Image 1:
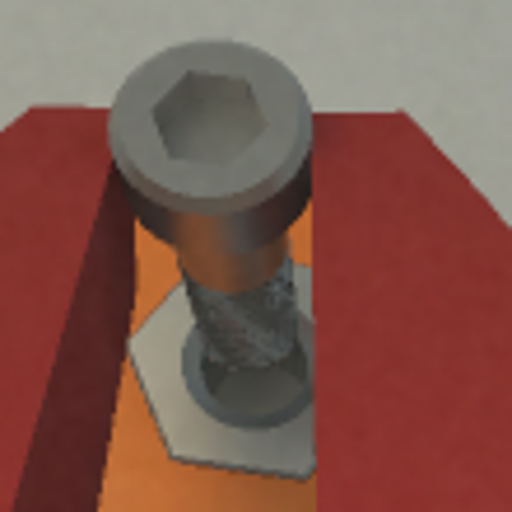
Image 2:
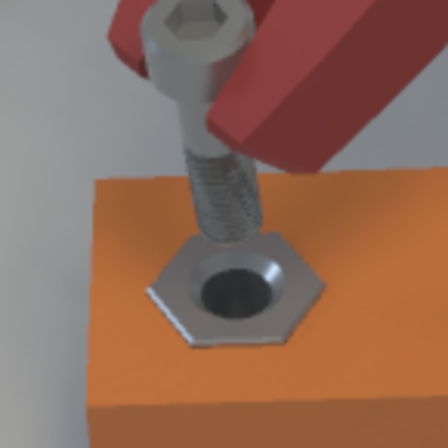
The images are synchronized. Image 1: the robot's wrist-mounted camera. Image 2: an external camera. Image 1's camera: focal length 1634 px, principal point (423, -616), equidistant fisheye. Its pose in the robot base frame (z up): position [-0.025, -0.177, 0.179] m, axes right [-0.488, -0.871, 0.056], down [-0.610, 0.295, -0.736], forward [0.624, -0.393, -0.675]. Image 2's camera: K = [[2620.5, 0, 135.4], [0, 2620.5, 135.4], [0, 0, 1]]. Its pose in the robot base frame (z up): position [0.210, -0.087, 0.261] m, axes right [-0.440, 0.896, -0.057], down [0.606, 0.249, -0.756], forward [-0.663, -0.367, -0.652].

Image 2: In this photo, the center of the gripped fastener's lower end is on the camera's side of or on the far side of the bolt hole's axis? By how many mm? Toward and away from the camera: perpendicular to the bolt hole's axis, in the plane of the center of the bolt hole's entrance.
camera's side, 0.2 mm
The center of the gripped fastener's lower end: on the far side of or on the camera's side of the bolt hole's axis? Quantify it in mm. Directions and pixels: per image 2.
camera's side, 0.2 mm
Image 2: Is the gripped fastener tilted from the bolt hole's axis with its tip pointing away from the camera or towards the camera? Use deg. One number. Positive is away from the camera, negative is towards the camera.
6
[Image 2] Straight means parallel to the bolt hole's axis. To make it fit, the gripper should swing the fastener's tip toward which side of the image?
Left
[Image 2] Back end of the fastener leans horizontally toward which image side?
Left
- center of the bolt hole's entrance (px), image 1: (253, 362)
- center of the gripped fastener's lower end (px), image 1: (248, 327)
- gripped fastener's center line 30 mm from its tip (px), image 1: (214, 148)
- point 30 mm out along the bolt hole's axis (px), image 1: (237, 259)
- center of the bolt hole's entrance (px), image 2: (236, 284)
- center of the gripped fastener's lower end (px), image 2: (230, 223)
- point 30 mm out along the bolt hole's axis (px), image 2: (227, 94)
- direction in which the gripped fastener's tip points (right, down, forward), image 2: [0.14, 0.68, 0.72]
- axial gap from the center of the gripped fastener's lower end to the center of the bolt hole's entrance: 10.3 mm
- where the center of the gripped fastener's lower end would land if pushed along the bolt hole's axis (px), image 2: (233, 286)
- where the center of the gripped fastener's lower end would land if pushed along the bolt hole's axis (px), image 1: (253, 357)
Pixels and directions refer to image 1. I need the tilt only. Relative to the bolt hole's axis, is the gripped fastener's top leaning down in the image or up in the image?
up
